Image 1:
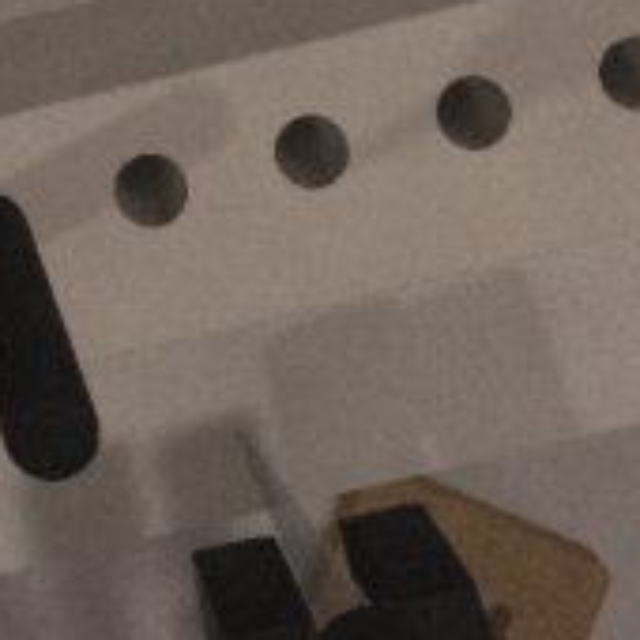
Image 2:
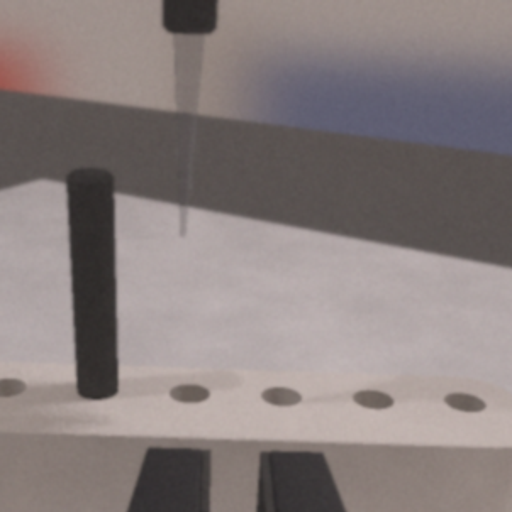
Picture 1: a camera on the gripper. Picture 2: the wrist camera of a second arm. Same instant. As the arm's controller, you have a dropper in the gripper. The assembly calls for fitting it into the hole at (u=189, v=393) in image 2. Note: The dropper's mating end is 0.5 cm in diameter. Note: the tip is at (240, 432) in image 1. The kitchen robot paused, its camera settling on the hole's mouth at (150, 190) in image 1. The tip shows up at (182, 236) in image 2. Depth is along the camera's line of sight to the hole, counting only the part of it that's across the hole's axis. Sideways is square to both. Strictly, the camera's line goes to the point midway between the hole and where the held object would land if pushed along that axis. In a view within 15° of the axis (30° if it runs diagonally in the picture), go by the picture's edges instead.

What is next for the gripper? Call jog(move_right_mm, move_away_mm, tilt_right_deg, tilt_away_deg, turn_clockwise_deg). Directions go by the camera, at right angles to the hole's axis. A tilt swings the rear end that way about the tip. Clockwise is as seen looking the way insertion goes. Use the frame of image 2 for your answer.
jog(2.1, 8.5, -1, -2, 0)
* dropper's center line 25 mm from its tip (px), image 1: (330, 591)
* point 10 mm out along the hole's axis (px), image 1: (170, 225)
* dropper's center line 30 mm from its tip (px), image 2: (188, 55)
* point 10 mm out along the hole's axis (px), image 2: (190, 350)
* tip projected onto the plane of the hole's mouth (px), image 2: (179, 413)
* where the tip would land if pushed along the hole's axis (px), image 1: (153, 265)
